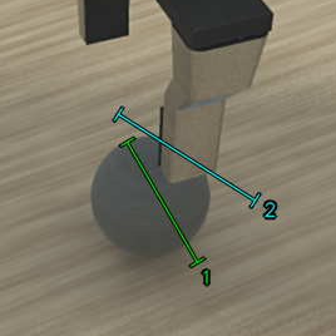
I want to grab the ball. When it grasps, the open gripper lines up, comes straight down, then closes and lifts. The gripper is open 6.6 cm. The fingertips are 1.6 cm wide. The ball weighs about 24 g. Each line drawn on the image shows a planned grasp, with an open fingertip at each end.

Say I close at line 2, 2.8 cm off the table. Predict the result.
It slips out of the fingers as they lift.
